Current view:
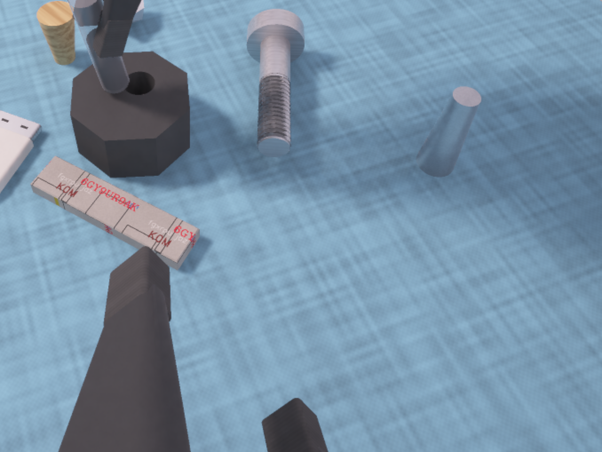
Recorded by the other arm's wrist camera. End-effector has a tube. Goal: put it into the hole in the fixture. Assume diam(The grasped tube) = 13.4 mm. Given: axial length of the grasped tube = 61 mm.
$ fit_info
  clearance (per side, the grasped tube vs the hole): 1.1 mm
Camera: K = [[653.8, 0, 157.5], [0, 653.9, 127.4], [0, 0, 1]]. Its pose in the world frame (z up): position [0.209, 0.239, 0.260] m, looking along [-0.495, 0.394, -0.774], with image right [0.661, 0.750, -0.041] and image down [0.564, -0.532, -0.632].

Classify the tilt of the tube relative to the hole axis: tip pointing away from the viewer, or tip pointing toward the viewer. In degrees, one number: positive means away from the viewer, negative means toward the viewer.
7
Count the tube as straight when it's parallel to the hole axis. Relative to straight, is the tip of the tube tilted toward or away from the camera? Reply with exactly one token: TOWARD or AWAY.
AWAY
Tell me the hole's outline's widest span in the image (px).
32
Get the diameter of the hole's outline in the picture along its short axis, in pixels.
23
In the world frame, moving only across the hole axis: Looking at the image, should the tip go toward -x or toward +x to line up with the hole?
+x
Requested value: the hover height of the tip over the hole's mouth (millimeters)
4
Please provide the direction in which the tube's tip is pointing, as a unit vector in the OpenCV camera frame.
[0.16, 0.51, 0.84]
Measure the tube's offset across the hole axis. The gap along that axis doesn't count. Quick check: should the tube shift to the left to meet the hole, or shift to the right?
It should shift to the right.
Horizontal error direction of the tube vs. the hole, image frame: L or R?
L
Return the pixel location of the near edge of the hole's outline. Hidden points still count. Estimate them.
x=140, y=94
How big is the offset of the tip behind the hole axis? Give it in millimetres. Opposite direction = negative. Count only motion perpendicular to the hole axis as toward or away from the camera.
-2
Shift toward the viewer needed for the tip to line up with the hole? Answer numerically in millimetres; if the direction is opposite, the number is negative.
-2
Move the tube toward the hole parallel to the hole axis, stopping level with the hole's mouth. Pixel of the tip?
x=116, y=89
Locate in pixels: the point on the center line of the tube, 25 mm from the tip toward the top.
x=103, y=50
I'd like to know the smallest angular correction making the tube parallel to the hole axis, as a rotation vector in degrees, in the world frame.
[-10, -1, 0]
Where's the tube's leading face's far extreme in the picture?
x=114, y=73
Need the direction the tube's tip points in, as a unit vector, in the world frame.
[-0.02, 0.18, -0.98]
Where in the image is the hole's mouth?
x=139, y=83
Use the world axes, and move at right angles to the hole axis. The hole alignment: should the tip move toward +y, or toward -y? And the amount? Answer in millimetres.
10 mm +y
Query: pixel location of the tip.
x=115, y=83
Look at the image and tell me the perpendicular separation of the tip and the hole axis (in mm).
11
